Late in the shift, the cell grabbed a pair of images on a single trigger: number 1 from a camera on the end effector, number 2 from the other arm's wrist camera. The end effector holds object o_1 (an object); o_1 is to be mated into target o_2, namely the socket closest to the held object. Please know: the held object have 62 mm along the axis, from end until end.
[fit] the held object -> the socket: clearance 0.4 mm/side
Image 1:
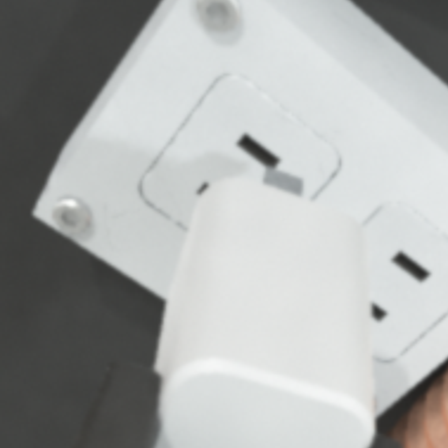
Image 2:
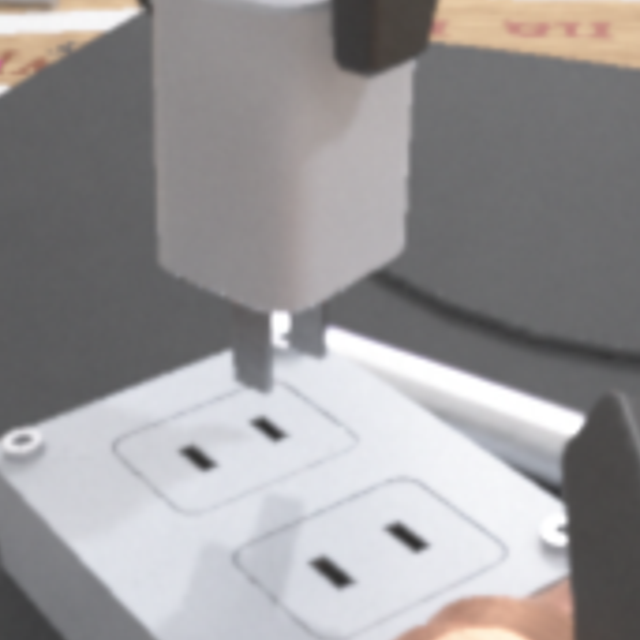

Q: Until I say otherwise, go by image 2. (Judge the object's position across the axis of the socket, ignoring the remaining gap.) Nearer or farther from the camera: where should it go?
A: farther
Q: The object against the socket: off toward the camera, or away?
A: toward the camera
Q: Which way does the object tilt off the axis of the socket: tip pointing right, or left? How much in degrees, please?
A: left, 4°
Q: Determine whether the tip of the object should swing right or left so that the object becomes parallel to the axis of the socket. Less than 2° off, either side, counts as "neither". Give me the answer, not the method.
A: right
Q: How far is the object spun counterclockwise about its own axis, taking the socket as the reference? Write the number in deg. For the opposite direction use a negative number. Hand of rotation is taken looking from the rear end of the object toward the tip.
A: +18
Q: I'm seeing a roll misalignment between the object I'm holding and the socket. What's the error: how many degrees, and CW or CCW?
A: 18° CCW
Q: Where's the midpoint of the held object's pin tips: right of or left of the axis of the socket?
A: right
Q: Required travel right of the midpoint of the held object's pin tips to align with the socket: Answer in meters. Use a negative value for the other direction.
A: -0.0080
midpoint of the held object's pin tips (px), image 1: (271, 206)
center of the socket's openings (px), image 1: (238, 176)
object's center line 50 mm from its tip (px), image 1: (255, 405)
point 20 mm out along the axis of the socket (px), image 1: (221, 241)
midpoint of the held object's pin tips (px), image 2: (280, 370)
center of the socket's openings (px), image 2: (233, 443)
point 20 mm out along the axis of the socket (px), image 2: (222, 329)
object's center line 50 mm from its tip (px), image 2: (284, 50)
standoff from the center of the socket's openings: 0.0125 m
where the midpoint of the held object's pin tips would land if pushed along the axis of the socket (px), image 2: (286, 441)
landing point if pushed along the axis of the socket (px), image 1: (280, 167)
